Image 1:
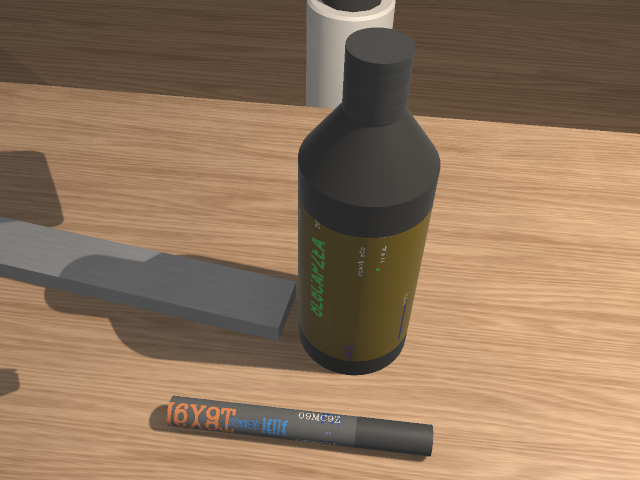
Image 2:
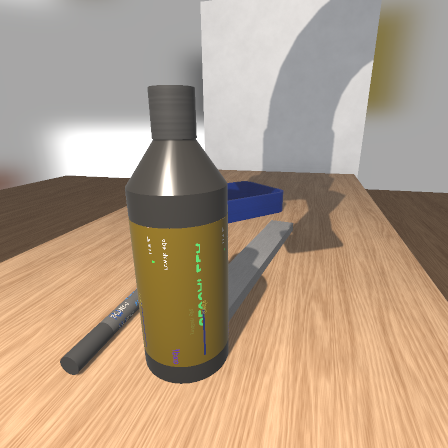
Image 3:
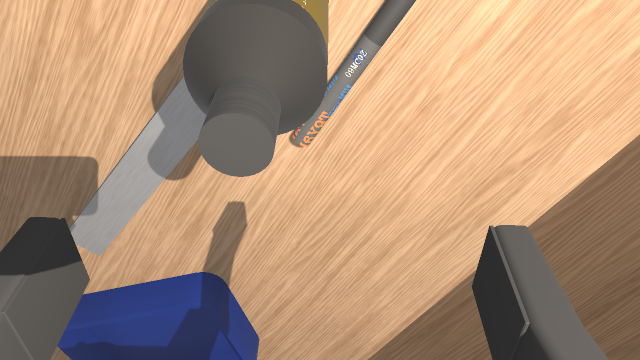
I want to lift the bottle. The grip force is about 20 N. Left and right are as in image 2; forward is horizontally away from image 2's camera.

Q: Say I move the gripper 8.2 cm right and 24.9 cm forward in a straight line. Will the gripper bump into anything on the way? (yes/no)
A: no
